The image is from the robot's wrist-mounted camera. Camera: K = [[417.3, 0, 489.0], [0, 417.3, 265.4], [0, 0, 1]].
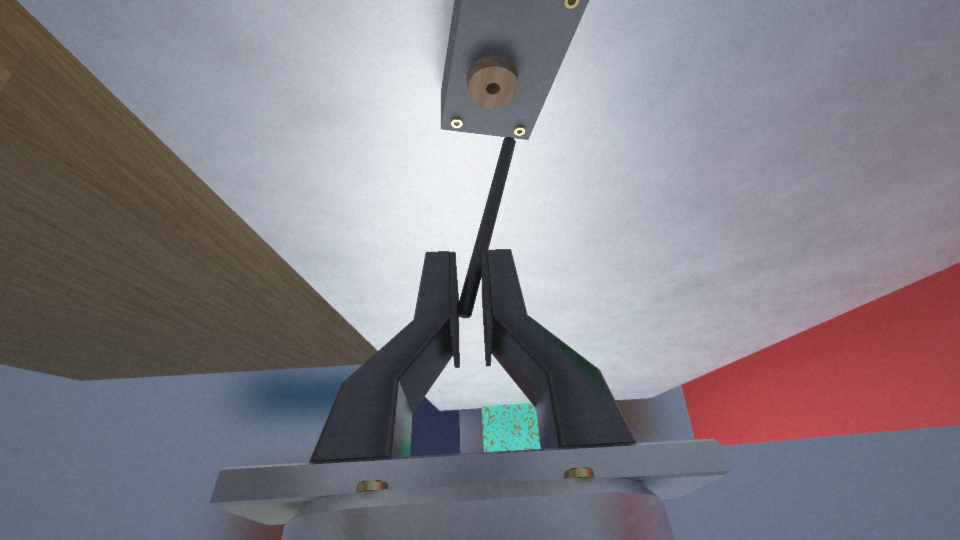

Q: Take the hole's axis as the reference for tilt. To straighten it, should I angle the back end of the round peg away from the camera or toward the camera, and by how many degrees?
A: Away from the camera, 2.7 degrees
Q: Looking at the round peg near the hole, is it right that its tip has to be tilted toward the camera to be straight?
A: Yes
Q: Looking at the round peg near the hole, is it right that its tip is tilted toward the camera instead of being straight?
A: No
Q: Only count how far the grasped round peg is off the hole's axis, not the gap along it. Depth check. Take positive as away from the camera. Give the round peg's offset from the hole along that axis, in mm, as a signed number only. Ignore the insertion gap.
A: +1.8
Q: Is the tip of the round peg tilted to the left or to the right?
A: The tip is tilted to the right.
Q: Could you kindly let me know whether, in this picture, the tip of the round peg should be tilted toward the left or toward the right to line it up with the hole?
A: The tip should be tilted toward the left.
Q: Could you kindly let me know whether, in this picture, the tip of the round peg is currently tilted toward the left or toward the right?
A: The tip is tilted toward the right.
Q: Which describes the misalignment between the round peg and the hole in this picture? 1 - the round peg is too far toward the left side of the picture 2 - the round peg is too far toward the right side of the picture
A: 2
